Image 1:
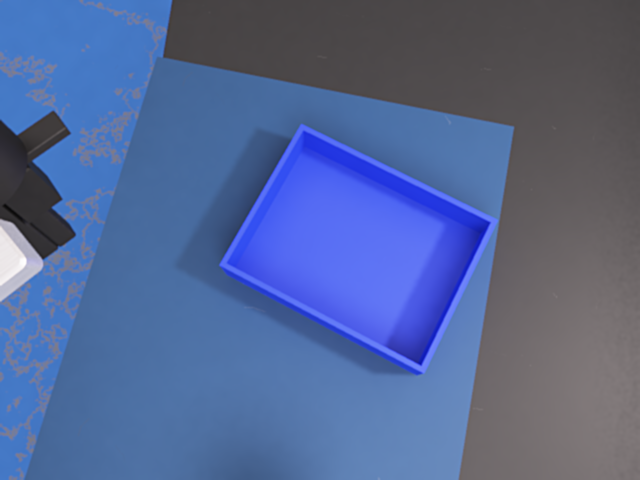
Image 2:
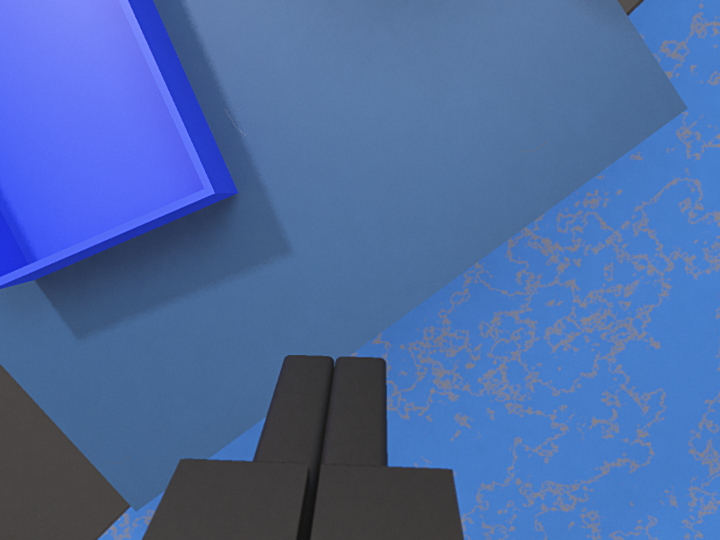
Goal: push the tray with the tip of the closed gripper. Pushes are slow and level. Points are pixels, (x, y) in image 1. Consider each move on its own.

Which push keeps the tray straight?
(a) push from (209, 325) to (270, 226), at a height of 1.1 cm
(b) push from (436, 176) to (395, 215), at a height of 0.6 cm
(b)

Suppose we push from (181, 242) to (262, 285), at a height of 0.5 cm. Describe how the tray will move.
It slides, and turns counterclockwise by about 10° (seen from above).

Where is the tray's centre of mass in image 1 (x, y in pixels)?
(357, 250)

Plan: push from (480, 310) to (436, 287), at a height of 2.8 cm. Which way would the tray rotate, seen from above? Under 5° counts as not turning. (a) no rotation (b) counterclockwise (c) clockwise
a

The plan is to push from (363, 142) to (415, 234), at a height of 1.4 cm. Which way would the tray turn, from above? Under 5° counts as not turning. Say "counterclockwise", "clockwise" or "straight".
clockwise

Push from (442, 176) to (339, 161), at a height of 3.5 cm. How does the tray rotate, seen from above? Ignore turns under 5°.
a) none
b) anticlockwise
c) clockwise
b
